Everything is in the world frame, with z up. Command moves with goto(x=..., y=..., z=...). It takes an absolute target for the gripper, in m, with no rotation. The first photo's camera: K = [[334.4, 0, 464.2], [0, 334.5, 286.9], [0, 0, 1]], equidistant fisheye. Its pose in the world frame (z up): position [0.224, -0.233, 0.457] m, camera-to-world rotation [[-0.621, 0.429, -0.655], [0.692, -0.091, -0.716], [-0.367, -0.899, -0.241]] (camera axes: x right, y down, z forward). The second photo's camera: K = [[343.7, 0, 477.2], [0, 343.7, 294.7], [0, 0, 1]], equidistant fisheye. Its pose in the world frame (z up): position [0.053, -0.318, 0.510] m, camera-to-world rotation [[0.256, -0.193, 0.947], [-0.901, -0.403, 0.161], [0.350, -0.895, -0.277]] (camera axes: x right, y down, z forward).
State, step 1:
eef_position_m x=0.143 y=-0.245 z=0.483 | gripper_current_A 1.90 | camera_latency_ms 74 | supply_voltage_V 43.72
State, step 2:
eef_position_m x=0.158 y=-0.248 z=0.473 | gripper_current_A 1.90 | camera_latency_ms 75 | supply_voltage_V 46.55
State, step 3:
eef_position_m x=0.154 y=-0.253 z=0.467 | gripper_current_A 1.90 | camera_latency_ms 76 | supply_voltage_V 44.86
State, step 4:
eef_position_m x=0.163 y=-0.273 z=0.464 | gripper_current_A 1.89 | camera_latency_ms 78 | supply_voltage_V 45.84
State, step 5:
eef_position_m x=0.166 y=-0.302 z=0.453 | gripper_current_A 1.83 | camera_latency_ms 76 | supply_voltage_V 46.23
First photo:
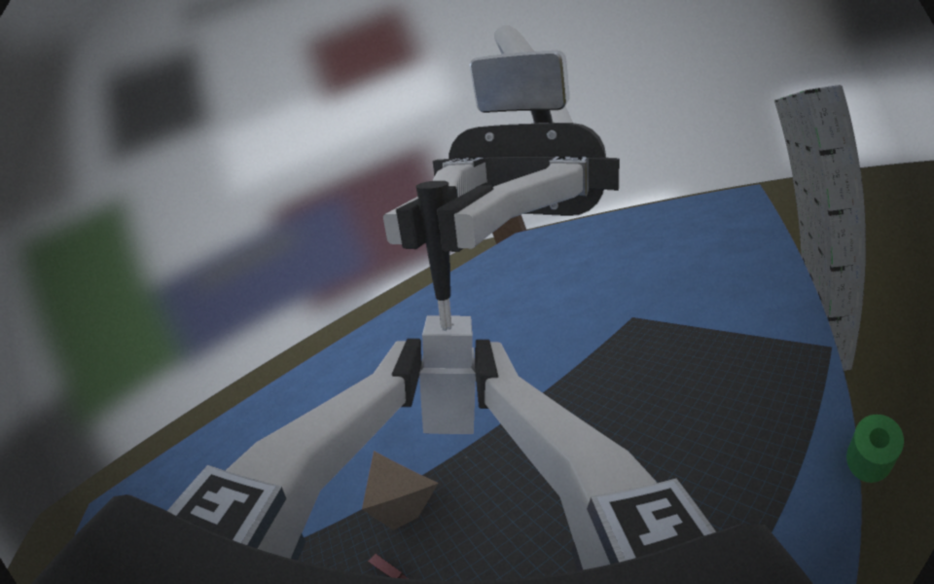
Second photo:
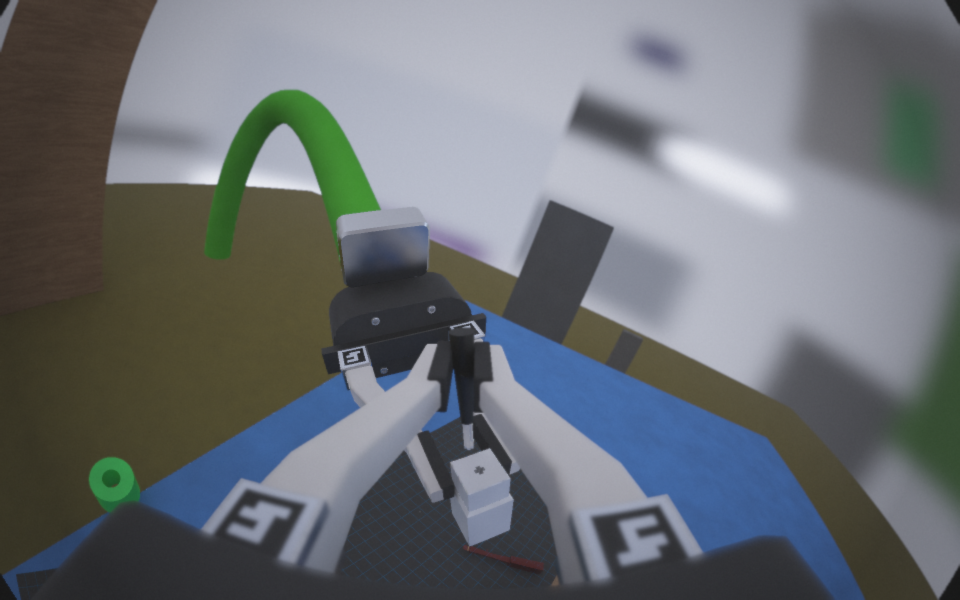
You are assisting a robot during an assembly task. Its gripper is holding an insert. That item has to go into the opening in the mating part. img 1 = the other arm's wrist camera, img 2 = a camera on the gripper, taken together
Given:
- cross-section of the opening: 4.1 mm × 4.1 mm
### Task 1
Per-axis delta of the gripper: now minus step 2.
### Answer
x=0.008 y=-0.054 z=-0.020
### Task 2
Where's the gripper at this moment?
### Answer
x=0.166 y=-0.302 z=0.453
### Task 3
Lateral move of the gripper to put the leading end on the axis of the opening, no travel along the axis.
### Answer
goto(x=0.158, y=-0.309, z=0.453)
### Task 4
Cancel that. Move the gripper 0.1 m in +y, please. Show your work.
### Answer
Now at x=0.166 y=-0.302 z=0.453
Move by x=0.000 y=0.100 z=0.000
x: 0.166 + 0.000 = 0.166
y: -0.302 + 0.100 = -0.202
z: 0.453 + 0.000 = 0.453
=> goto(x=0.166, y=-0.202, z=0.453)
